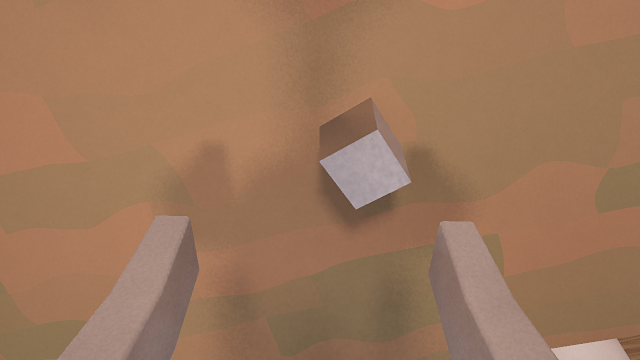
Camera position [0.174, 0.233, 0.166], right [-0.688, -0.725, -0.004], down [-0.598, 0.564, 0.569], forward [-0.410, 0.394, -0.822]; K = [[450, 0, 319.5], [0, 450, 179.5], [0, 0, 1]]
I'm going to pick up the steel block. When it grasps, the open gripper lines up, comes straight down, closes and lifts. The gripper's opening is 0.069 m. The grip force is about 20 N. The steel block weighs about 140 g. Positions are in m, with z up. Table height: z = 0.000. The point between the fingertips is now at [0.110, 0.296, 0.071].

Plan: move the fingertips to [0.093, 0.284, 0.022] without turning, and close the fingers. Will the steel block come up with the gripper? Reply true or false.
true

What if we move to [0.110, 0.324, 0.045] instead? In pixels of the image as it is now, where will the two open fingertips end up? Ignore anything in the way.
[164, 234] and [355, 238]

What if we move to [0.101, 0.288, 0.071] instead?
[237, 246] and [475, 251]
